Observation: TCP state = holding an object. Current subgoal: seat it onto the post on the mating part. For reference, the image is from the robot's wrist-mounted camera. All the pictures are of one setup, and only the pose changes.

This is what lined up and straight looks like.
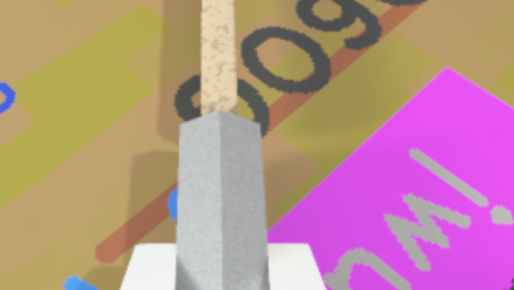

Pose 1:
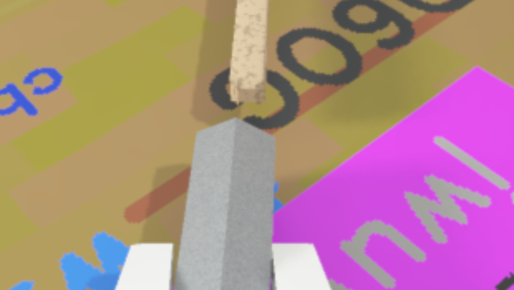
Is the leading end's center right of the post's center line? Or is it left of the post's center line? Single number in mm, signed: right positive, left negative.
-1.2
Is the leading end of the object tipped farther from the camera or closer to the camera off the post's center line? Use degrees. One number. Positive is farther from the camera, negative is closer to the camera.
2
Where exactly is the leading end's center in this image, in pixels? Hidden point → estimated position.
(235, 149)

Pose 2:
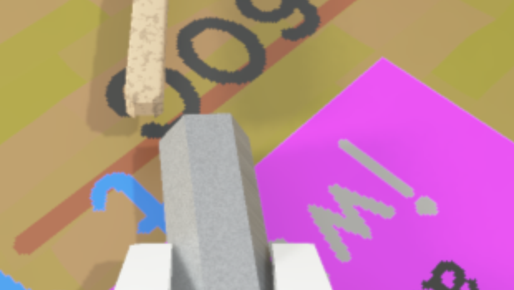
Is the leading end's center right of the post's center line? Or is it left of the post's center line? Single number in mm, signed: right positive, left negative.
10.6
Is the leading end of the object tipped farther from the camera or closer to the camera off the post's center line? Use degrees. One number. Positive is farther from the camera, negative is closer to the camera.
1
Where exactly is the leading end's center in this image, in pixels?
(204, 138)

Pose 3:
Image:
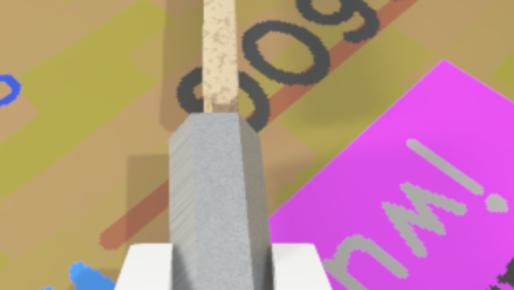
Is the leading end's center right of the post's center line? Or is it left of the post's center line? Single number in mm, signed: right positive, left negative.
-1.3
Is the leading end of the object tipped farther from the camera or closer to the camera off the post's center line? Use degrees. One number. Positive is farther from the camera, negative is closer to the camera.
-1
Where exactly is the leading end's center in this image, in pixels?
(214, 136)

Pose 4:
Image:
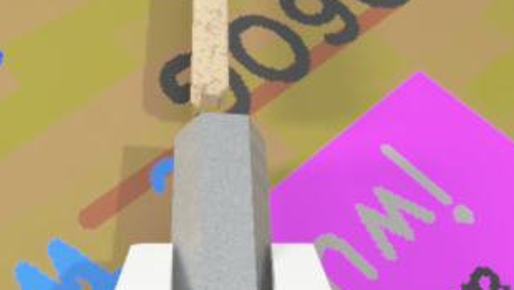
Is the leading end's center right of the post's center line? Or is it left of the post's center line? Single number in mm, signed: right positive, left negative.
1.9
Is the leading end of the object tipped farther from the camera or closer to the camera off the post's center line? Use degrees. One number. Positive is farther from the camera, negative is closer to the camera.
1
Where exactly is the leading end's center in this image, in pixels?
(220, 137)
